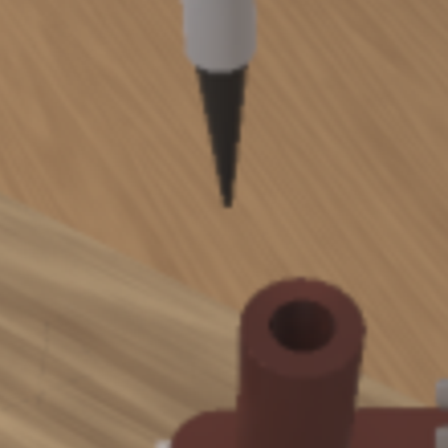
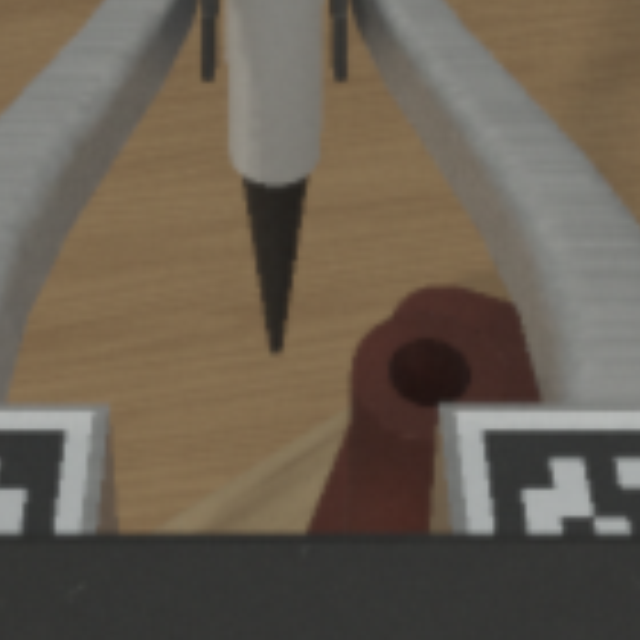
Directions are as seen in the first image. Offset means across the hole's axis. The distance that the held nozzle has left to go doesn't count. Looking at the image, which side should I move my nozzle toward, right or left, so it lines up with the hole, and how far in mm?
Right, 13.6 mm
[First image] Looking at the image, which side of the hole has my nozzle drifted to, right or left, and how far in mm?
Left, 13.6 mm
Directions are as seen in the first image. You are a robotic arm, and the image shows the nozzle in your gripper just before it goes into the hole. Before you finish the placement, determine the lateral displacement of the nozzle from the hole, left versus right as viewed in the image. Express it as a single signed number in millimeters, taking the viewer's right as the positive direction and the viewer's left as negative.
-13.6 mm
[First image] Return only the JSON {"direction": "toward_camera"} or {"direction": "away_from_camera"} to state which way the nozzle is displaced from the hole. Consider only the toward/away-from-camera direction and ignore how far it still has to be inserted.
{"direction": "away_from_camera"}
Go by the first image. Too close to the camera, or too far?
Too far.
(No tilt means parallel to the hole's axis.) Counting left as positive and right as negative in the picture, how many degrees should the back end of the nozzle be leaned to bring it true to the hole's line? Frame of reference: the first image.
-2°
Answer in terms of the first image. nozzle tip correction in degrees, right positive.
-2
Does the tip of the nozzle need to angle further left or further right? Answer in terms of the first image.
Further left
